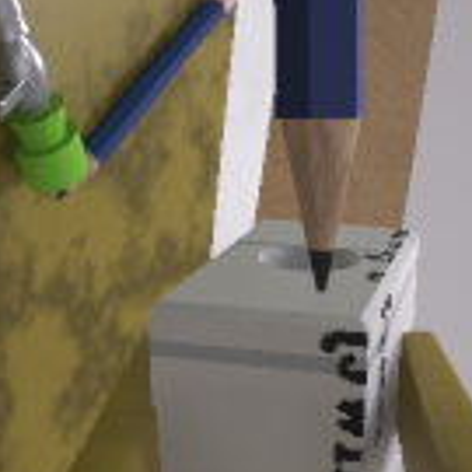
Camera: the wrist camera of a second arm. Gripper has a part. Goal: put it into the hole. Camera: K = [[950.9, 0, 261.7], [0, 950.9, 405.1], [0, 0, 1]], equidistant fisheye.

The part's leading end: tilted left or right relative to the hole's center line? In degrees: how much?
1 deg right

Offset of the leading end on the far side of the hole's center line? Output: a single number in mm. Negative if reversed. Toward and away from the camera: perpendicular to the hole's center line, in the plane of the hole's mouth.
-22.1

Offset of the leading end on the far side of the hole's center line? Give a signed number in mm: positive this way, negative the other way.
-22.1

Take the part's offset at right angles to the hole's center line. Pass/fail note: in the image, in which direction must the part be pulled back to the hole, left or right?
Left

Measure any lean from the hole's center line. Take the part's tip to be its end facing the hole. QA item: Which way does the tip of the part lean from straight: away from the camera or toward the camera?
The tip leans 6° toward the camera.

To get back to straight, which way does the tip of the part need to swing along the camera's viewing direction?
Away from the camera

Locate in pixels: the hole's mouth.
[309, 257]

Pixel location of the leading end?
[321, 290]

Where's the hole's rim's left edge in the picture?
[264, 256]

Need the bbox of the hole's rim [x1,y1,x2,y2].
[264, 246, 355, 269]

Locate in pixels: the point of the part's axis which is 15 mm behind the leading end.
[320, 144]

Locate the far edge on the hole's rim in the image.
[310, 246]

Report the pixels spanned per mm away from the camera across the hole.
2.0

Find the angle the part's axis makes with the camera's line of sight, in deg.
79

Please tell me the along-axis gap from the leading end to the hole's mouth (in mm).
2.3

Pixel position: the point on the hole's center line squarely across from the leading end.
[310, 239]

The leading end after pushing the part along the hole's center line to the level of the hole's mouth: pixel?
[320, 311]
